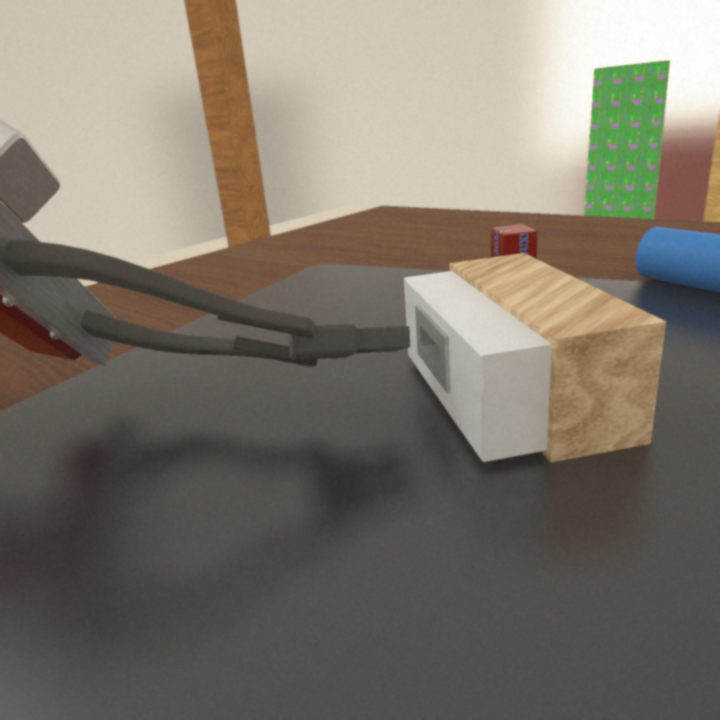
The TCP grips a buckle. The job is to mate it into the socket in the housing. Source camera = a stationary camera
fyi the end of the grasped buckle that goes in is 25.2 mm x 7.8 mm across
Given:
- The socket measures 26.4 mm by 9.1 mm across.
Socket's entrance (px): (429, 346)
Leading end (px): (402, 339)
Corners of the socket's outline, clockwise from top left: (419, 324), (439, 347), (440, 370), (420, 345)
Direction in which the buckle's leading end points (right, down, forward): [0.99, -0.05, 0.16]
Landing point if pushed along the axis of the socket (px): (430, 335)

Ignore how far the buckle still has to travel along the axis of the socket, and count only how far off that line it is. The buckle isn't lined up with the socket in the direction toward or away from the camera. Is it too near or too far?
Too near

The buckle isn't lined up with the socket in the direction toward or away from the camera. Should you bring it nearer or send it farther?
Farther

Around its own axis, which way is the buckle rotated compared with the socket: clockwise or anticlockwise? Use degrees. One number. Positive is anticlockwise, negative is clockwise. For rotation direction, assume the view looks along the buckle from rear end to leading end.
25

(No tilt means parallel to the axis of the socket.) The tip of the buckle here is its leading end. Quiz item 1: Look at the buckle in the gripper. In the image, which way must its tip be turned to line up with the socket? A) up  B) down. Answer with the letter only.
A

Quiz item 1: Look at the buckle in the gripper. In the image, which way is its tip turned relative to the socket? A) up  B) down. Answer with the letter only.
B

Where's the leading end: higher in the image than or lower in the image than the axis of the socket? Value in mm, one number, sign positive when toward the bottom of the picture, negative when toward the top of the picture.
-4

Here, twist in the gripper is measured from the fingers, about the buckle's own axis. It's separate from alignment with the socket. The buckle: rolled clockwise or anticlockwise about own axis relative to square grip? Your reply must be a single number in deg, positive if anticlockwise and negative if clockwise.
-15
